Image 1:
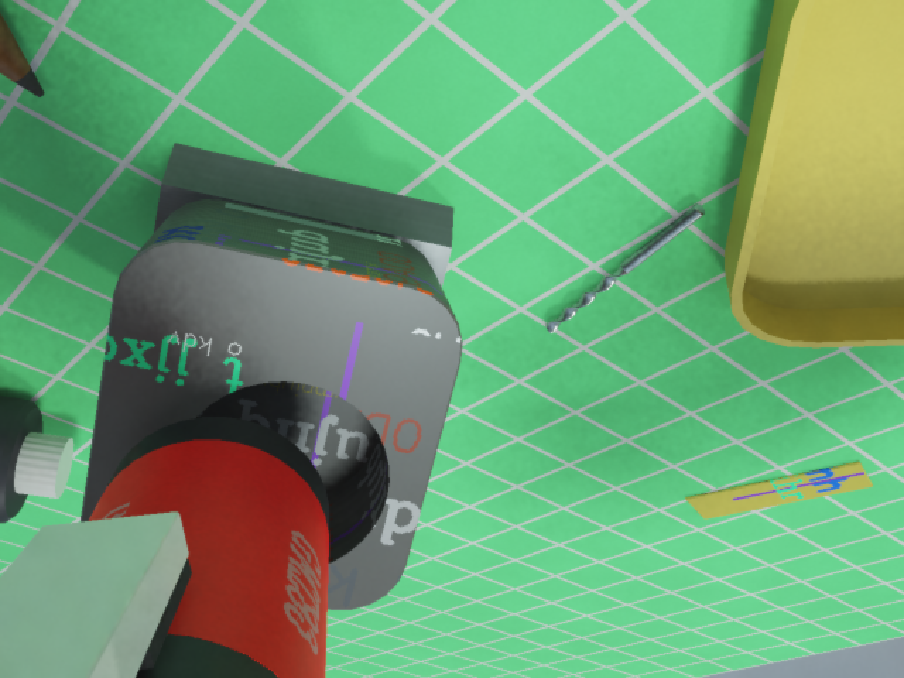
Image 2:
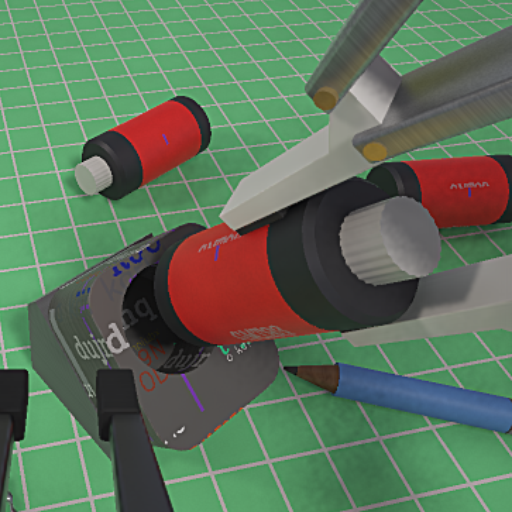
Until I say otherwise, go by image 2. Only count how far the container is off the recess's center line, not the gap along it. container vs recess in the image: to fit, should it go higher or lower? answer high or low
low
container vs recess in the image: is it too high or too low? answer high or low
high
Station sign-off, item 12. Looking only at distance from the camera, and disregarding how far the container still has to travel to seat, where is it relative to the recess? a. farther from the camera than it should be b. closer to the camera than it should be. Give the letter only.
a
